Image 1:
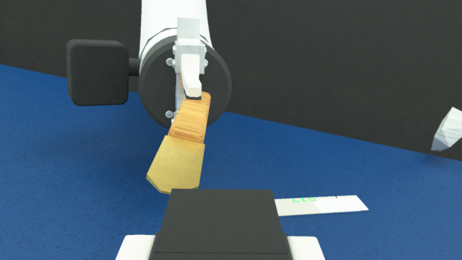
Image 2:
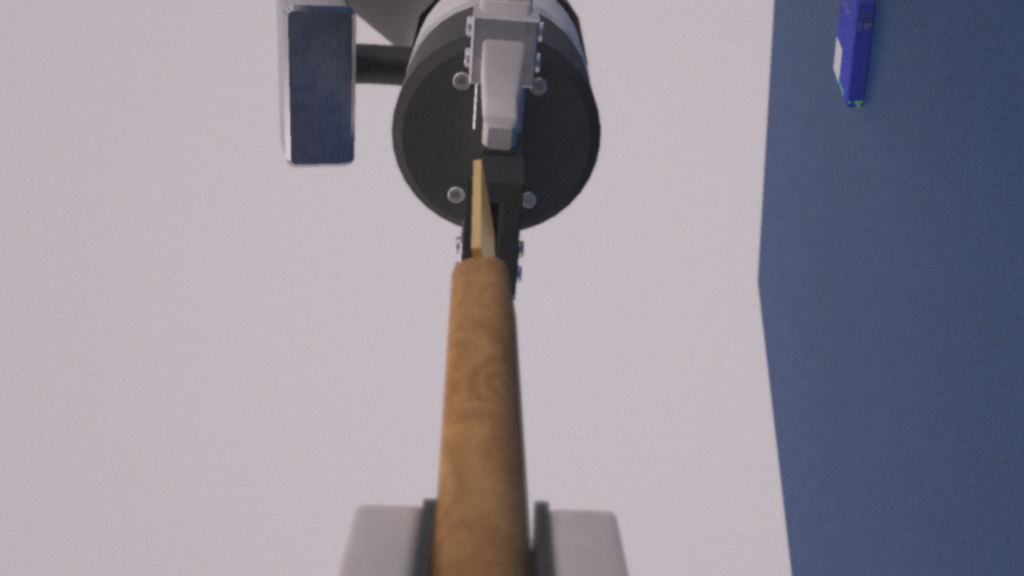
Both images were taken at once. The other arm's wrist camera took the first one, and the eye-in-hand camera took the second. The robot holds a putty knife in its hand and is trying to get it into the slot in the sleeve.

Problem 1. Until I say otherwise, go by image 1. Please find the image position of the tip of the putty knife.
(169, 193)
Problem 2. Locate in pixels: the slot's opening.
(221, 209)
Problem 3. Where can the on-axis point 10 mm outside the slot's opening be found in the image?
(222, 193)
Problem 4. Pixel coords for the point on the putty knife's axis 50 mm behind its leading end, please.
(185, 140)
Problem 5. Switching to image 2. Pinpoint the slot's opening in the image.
(490, 240)
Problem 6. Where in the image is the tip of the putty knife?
(484, 183)
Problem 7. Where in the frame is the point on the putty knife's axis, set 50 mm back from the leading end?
(484, 296)
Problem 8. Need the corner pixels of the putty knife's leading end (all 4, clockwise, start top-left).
(480, 172), (483, 171), (487, 194), (484, 194)
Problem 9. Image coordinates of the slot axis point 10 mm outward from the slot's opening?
(490, 259)
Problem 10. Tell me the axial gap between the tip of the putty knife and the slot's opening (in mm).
4.7 mm
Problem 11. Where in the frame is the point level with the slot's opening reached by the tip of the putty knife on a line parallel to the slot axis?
(484, 175)
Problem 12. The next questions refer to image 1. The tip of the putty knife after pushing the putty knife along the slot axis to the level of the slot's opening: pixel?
(166, 200)
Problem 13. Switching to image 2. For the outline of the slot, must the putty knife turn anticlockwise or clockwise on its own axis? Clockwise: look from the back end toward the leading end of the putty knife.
Clockwise
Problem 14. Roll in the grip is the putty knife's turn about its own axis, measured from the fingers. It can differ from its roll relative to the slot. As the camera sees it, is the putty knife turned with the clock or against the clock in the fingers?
against
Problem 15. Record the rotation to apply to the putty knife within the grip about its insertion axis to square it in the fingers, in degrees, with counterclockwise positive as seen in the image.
-10.8°
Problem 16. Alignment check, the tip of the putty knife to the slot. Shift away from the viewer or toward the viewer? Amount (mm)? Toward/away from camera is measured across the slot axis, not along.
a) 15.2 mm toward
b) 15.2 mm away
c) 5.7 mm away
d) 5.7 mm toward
b
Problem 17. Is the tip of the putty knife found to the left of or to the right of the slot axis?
Left
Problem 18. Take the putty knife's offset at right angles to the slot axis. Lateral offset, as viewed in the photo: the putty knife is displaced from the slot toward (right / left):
Left
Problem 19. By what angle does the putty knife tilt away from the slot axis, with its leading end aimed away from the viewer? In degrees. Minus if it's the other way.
-0.1
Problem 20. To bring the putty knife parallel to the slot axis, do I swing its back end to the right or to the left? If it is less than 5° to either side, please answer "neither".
neither
